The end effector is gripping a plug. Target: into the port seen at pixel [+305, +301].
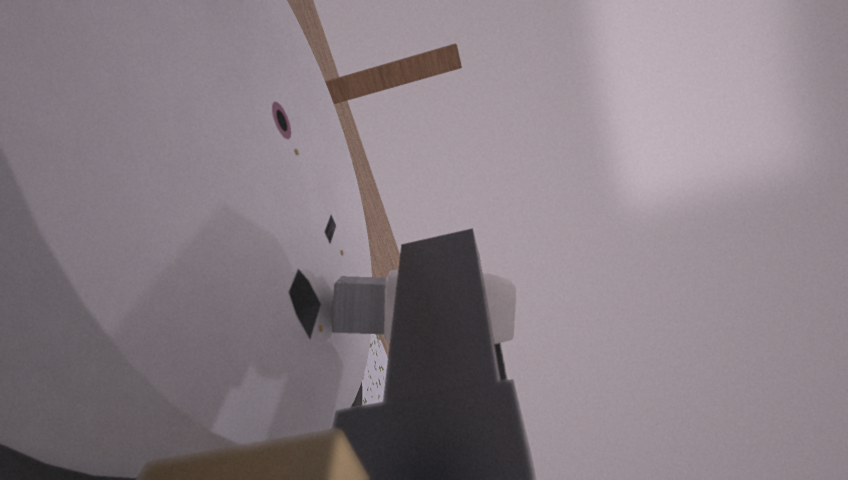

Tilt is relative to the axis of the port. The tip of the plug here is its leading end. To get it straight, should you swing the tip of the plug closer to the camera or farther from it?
farther
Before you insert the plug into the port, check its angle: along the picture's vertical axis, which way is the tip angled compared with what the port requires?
Up
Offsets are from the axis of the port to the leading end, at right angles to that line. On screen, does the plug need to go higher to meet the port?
Yes
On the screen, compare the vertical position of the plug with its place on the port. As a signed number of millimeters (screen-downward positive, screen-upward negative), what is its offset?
+2.4 mm
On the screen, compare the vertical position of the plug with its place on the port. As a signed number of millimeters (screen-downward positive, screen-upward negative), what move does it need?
-2.4 mm
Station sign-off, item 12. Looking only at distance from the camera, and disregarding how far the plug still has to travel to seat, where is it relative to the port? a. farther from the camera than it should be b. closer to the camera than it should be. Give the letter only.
a
